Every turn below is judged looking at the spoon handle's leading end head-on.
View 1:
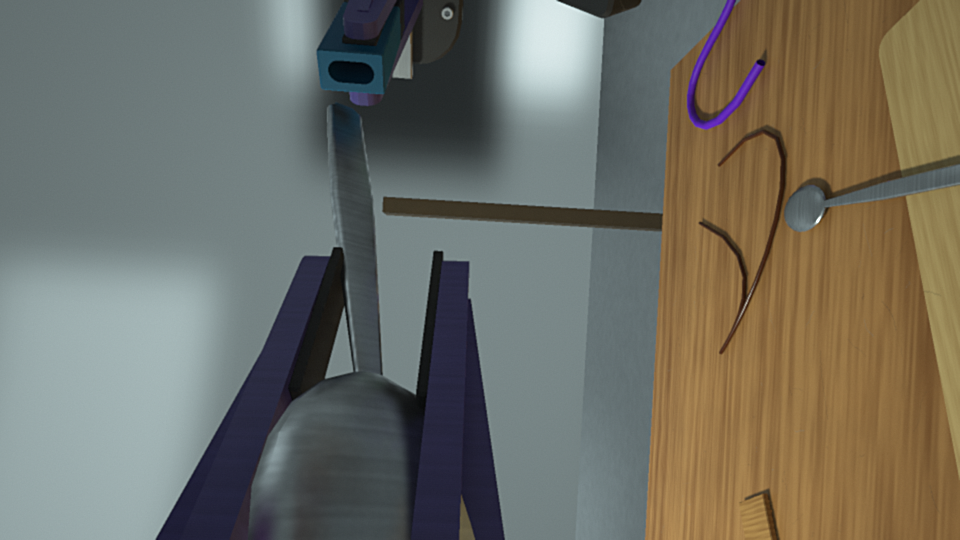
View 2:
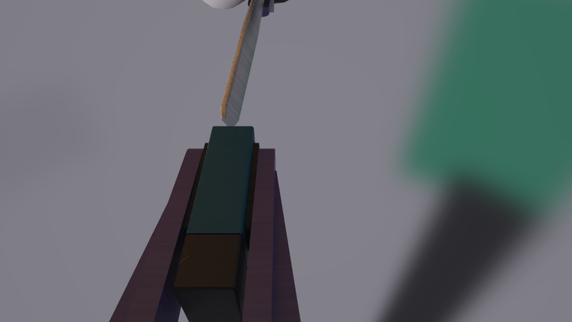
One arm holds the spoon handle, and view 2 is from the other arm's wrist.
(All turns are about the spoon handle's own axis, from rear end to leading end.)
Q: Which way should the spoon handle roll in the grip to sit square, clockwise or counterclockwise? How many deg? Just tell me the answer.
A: Clockwise, 26°
